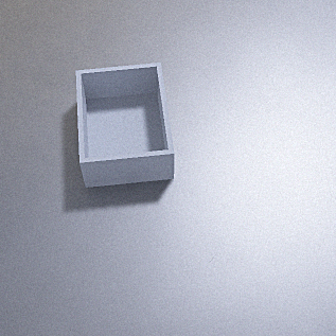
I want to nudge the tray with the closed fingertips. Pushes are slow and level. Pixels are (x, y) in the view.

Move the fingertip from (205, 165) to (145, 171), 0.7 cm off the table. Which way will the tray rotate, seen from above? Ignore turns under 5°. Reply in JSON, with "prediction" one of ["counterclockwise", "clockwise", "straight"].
{"prediction": "clockwise"}
